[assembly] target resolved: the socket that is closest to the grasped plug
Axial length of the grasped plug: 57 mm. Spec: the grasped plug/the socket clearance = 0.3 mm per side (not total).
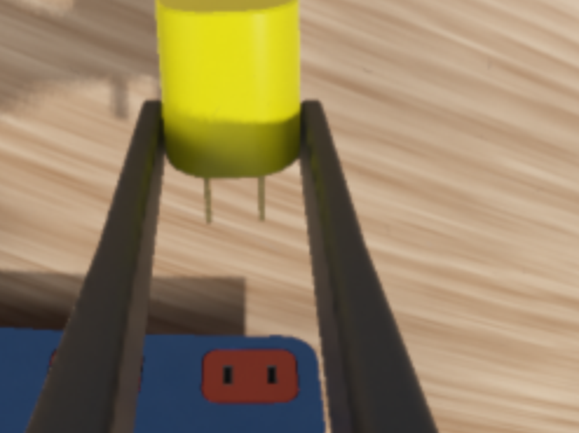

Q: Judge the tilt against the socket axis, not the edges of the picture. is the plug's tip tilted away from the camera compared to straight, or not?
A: no
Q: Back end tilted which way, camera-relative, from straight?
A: Away from the camera.
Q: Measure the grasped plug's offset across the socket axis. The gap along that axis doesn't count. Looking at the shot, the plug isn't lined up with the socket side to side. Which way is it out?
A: Left
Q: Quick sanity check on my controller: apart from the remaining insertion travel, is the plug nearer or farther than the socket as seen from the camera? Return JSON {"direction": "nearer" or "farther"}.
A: {"direction": "nearer"}
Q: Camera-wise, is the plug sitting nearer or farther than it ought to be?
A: nearer
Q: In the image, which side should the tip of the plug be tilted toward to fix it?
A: Left
